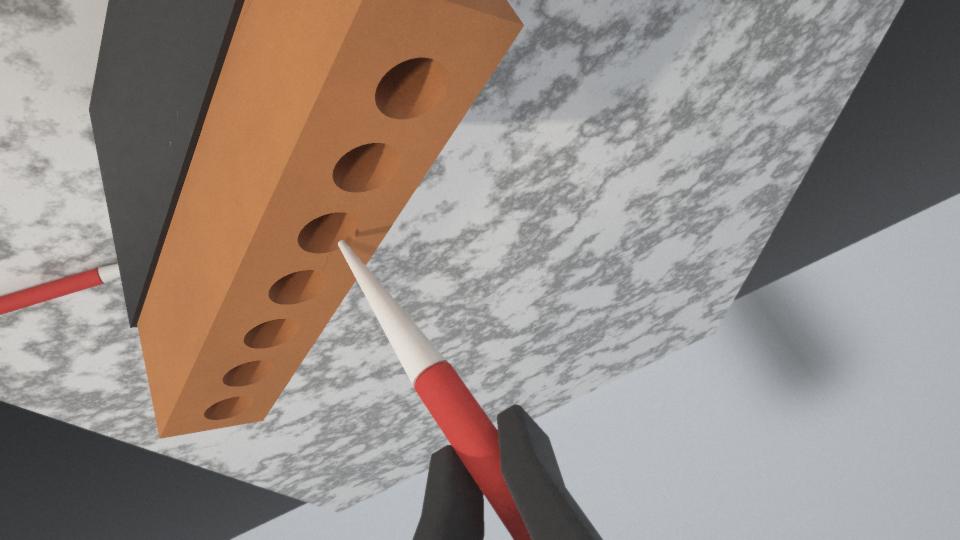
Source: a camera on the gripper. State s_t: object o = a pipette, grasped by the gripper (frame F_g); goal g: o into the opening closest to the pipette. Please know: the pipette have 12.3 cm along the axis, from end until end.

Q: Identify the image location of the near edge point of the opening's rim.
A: (322, 215)
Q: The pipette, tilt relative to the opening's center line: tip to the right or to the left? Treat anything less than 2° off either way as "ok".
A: Left
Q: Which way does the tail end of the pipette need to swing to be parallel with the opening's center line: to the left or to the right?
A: Left
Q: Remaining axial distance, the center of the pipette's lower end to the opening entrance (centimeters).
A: 0.18 cm
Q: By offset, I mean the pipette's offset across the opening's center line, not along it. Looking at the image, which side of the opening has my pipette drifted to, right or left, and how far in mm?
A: Right, 2.0 mm
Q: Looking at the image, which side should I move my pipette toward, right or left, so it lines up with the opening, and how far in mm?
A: Left, 2.0 mm
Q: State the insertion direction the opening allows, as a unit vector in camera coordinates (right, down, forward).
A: [-0.40, -0.80, 0.45]
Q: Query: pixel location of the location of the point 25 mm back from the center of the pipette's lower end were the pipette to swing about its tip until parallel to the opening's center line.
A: (369, 315)
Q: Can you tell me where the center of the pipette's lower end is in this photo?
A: (341, 242)
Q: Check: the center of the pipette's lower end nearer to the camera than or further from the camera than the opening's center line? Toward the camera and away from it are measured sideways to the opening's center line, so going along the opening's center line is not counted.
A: Further
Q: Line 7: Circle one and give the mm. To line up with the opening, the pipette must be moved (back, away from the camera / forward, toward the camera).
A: Forward, toward the camera, 3.6 mm
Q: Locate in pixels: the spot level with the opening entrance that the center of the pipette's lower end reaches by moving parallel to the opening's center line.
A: (339, 237)
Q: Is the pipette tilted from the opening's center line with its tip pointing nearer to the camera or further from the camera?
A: Further
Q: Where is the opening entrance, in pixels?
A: (329, 233)
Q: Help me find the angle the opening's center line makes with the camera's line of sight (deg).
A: 55
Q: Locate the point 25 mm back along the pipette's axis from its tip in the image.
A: (384, 306)
